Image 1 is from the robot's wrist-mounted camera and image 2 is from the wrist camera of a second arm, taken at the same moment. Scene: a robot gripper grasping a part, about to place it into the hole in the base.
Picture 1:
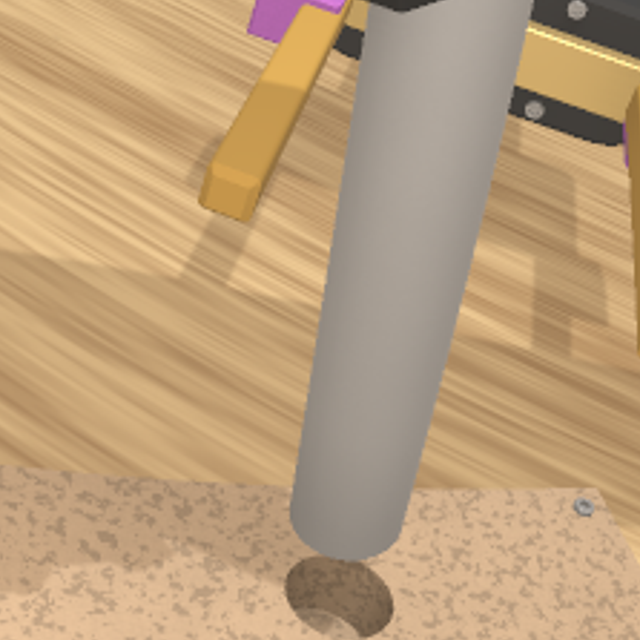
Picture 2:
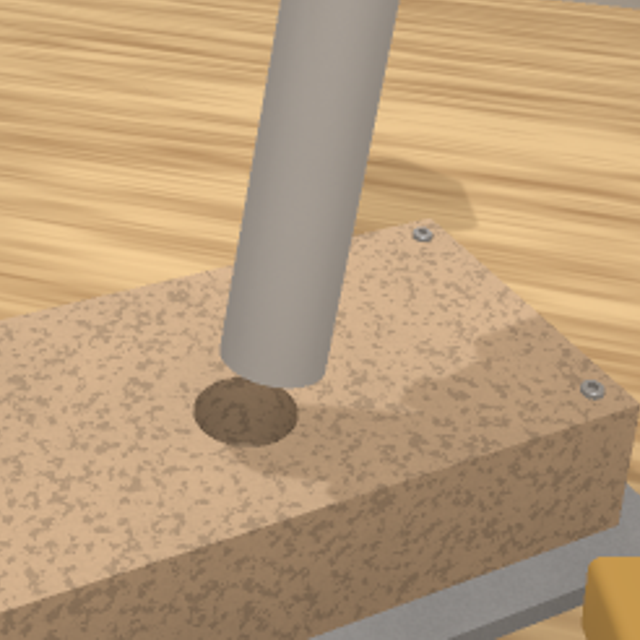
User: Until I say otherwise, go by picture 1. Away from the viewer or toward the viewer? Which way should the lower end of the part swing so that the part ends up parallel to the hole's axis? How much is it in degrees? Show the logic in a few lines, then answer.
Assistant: If it were straight, the part would be seen about 46° from end-on
It's seen about 38° from end-on
Its rear end leans 46 - 38 = 8° toward the viewer, so its lower end points away from the viewer
Final answer: 8° toward
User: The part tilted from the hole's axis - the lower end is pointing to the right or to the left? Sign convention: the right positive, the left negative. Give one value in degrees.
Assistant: 7
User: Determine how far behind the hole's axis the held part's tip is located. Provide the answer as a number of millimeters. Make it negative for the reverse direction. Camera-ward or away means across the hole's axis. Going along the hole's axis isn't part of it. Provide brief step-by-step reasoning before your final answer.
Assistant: Picture 1: lower end at (346, 515), hole at (339, 596)
Picture 2: lower end at (272, 358), hole at (245, 410)
Let g be the gap along the axis, d the offset away from picture 1's camera, and s the offset to the right in picture 1
s ≈ -4.1 mm
In picture 1 it looks 11.6 mm out along the axis: 0.68 g + 0.74 d + 0.01 s = 11.6
In picture 2 it looks 8.0 mm out along the axis: 0.77 g - 0.64 d + 0.04 s = 8.0
Solving: g = 13.4 mm, d = 3.4 mm
Final answer: 3.4
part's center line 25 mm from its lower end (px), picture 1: (370, 403)
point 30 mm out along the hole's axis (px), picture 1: (401, 463)
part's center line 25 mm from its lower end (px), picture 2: (300, 211)
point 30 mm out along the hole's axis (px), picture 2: (251, 253)
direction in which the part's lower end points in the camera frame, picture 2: [-0.15, 0.96, 0.25]
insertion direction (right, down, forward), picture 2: [-0.02, 0.92, 0.39]
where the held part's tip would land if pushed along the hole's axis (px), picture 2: (269, 427)
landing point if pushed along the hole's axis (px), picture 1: (321, 571)
